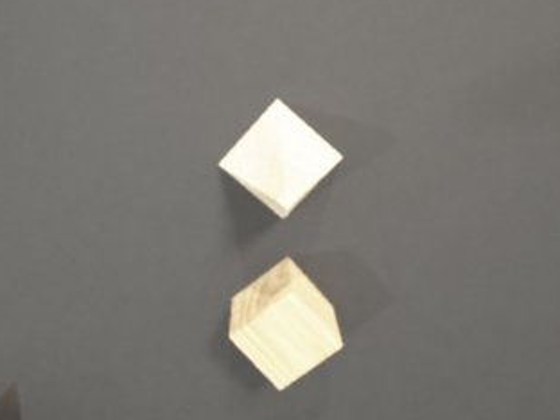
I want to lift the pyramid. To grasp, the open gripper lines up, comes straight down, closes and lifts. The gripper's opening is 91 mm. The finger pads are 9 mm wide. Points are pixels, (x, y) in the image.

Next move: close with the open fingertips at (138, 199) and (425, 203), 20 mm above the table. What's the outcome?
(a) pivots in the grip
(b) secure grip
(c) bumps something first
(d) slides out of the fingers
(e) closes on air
d
